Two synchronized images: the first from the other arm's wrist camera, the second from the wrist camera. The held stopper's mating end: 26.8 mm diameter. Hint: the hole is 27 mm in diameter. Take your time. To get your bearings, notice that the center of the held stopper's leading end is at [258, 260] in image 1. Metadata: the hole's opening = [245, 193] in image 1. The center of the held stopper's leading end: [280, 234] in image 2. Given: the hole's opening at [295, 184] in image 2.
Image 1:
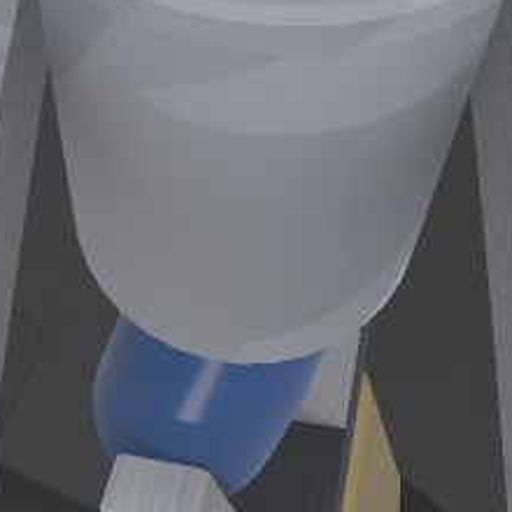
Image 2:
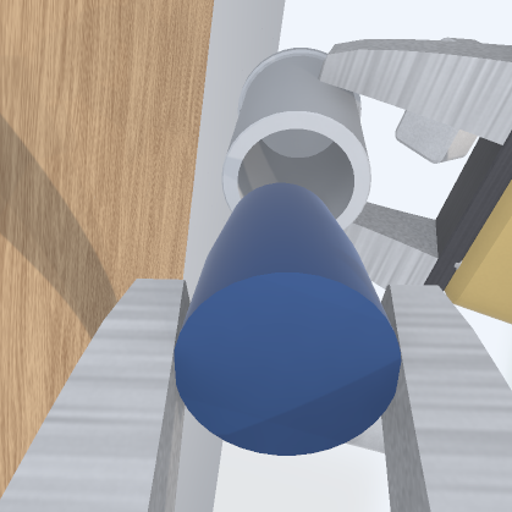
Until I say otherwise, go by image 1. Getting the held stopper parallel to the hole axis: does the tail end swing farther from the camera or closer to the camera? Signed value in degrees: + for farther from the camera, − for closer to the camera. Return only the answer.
2
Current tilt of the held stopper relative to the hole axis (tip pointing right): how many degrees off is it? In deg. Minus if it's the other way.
10
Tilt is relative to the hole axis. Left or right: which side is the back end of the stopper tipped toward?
Left
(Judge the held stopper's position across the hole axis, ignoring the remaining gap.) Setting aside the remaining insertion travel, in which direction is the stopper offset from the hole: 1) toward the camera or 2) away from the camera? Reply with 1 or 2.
2
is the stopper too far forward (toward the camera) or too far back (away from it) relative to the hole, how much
too far back, 2 mm
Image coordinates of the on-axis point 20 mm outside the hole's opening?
[237, 282]
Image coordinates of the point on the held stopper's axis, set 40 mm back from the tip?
[193, 387]
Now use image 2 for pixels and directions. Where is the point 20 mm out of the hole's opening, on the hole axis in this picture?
[293, 231]
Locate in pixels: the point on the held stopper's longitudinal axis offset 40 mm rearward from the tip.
[285, 350]
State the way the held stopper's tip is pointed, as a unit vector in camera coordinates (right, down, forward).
[0.04, -0.44, 0.90]
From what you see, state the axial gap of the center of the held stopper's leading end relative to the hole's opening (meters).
0.018 m
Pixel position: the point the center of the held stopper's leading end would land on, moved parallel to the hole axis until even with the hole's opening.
[284, 191]
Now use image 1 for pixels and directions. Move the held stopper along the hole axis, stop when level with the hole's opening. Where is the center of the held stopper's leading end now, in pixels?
[268, 176]
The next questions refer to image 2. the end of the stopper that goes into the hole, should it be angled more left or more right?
right
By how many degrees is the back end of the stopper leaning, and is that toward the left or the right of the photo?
3°, toward the right.
